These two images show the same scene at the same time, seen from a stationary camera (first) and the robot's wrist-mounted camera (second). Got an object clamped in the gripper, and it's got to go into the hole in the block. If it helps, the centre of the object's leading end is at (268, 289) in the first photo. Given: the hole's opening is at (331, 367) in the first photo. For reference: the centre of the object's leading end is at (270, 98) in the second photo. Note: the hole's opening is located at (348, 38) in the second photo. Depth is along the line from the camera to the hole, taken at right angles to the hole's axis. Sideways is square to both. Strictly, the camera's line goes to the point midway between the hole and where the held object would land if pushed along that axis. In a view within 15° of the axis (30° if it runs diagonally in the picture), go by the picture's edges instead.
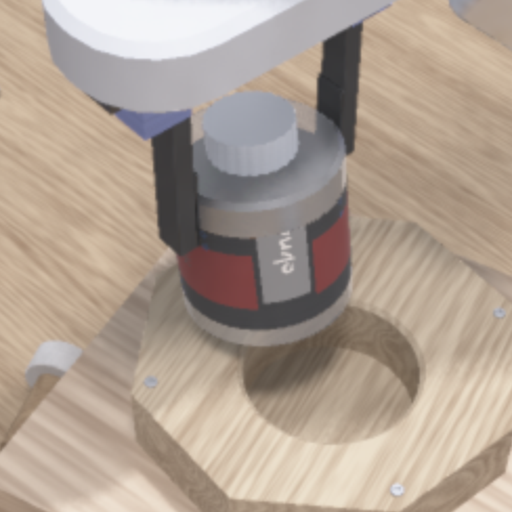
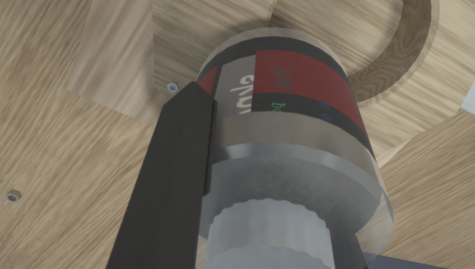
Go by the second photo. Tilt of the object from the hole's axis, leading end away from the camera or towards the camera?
towards
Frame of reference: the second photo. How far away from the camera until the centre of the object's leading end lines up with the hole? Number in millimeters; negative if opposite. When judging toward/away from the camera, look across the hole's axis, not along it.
-5
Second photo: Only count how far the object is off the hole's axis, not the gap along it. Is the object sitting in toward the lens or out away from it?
out
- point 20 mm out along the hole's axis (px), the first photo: (334, 331)
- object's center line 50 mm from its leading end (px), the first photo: (256, 183)
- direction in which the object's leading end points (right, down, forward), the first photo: [0.02, 0.71, 0.70]
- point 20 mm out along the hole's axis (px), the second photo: (365, 57)
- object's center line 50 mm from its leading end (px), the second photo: (269, 191)
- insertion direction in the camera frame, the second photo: [0.00, -0.55, 0.83]
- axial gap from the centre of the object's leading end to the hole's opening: 8 mm
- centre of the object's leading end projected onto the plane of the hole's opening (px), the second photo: (268, 89)
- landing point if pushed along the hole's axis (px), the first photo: (268, 303)
